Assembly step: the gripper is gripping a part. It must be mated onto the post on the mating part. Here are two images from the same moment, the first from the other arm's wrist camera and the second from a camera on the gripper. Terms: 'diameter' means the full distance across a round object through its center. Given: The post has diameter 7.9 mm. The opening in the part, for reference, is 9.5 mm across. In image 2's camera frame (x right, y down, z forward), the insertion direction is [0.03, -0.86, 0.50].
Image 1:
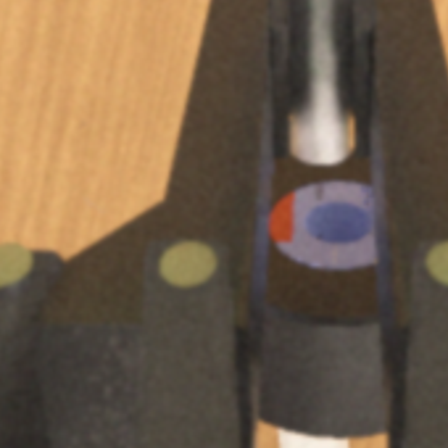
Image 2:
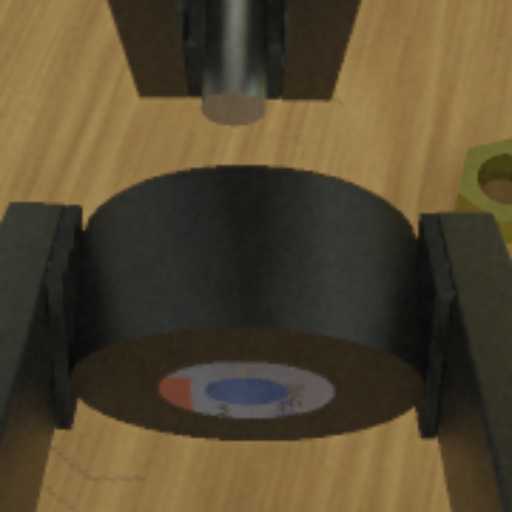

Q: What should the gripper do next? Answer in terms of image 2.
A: Shift the part 2.4 mm left and 4.8 mm toward the camera. Then guide it straight on.

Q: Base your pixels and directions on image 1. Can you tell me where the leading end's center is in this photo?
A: (338, 222)

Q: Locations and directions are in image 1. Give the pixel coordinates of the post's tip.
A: (321, 146)

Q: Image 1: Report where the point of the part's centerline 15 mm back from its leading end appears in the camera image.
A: (337, 310)

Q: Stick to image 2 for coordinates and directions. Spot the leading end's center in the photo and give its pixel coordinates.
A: (249, 240)

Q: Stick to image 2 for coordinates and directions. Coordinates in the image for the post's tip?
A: (233, 109)

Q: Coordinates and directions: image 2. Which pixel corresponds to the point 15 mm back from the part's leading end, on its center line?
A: (247, 361)

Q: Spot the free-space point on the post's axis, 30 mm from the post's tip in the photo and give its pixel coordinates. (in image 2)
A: (226, 343)

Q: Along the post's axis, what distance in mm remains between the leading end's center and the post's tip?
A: 15.3 mm

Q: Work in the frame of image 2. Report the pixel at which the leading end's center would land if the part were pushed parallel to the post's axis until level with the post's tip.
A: (252, 130)

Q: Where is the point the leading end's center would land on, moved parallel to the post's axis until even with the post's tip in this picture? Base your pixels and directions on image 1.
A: (339, 126)

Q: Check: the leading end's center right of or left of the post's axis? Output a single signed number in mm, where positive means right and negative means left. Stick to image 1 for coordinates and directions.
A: 2.3

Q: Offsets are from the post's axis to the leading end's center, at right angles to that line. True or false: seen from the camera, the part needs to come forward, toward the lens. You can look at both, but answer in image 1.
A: True
